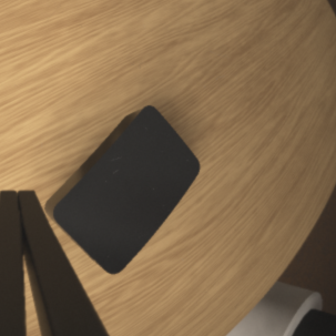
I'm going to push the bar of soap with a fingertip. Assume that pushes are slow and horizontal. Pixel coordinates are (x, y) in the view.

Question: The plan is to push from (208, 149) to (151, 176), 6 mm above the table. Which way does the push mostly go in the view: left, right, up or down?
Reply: left

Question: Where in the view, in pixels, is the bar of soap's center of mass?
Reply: (126, 188)

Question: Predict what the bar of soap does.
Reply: It slides along with almost no turn.
